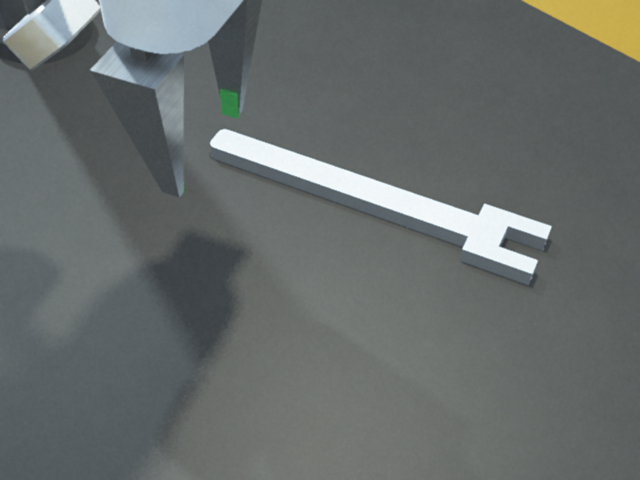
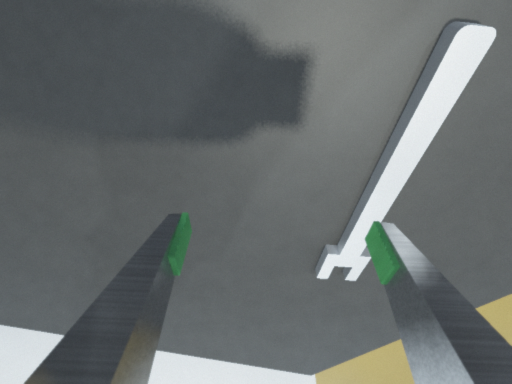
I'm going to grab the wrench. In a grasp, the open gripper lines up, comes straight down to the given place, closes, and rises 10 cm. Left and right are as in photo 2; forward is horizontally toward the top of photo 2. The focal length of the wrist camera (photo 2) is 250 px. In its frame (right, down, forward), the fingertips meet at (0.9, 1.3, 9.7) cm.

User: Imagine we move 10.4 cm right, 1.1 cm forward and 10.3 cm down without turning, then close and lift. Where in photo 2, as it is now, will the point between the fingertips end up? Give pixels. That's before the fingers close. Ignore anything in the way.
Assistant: (431, 97)

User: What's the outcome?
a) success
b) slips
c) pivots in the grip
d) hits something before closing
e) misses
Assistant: c

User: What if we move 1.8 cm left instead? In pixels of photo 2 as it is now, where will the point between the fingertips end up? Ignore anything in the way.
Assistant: (232, 224)

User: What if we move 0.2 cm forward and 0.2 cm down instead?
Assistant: (279, 217)
